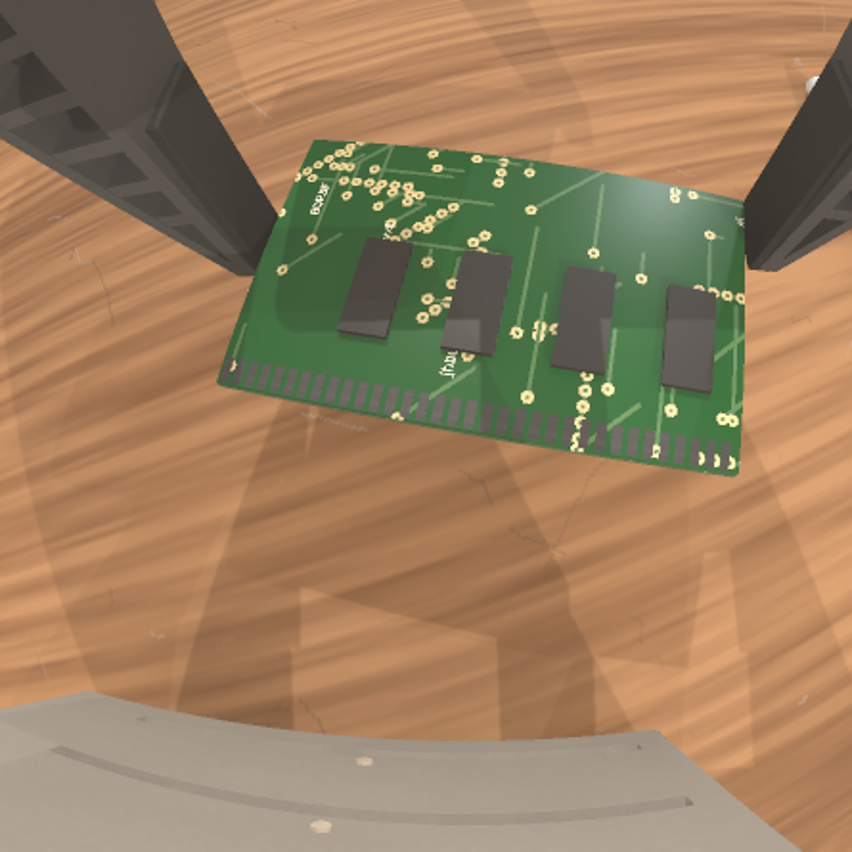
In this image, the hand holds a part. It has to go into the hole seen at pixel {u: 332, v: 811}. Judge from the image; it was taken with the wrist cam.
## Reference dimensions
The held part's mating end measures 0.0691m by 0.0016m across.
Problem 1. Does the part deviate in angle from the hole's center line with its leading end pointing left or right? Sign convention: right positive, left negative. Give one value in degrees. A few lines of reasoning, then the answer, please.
Leading end at [462, 432]
30 mm back along its center line: [507, 228]
If it were straight, that would be at [467, 223]
The difference has a component of 39.9 px right
At about 7.03 px/mm, that's 39.9 / 7.03 = 5.7 mm
Its tail end leans asin(5.7 / 30) = 11° that way, so its leading end points left
Answer: -11

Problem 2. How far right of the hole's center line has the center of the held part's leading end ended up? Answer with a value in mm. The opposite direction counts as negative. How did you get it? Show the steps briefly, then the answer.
Leading end at [462, 432], hole at [332, 811]
Gap along the axis ≈ 41.7 mm
Pushed straight in, it lands at [468, 773]
Its miss has a component of 137.8 px right
Scale that way ≈ 9.32 px/mm
Offset = 137.8 / 9.32 = 14.8 mm
Answer: 14.8

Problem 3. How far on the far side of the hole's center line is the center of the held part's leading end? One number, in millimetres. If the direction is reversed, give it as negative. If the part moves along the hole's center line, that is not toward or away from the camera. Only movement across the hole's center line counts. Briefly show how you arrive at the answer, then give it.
Leading end at [462, 432], hole at [332, 811]
Gap along the axis ≈ 41.7 mm
Pushed straight in, it lands at [468, 773]
Its miss has a component of 38.3 px away from the camera
Scale that way ≈ 3.31 px/mm
Offset = 38.3 / 3.31 = 11.6 mm
Answer: 11.6

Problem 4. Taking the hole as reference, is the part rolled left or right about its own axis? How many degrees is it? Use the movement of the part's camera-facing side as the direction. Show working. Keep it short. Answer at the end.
Across its leading end, its midline runs from [226, 386] to [726, 475]
Matched to the hole, that would run from [222, 383] to [722, 477]
So it's rolled about 2° left
Answer: 2° left
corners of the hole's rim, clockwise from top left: [48, 750], [62, 745], [683, 796], [692, 805]
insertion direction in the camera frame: [0.02, 0.95, -0.31]
